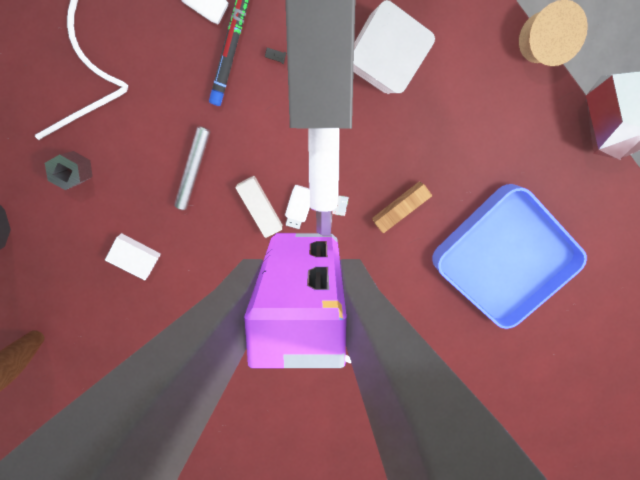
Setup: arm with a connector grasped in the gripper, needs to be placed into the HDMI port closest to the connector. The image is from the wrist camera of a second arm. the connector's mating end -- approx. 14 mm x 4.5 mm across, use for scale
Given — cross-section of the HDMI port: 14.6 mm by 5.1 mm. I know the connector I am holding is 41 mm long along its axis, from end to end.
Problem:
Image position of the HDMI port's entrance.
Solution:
[318, 248]
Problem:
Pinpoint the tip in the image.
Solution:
[324, 226]
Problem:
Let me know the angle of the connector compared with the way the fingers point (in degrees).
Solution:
6°
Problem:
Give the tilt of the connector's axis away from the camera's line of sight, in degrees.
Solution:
67°
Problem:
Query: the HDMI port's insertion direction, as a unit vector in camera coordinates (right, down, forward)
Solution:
[0.00, 0.94, 0.34]
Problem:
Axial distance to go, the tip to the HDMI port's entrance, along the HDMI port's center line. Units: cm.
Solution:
0.9 cm
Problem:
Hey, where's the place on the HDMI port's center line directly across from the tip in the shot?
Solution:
[318, 223]
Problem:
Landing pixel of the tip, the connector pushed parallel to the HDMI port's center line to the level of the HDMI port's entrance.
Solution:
[324, 252]
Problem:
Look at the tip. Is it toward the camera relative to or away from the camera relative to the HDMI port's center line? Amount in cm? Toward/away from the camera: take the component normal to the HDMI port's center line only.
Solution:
Toward, 0.3 cm
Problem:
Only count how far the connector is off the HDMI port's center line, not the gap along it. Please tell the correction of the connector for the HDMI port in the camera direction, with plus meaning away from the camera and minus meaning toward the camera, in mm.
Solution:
+3 mm
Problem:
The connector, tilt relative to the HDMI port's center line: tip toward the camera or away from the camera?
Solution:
Away
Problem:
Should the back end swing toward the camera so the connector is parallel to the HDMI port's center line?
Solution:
No
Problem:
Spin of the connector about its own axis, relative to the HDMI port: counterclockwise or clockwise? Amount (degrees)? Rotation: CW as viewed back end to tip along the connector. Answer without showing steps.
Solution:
Clockwise, 4°
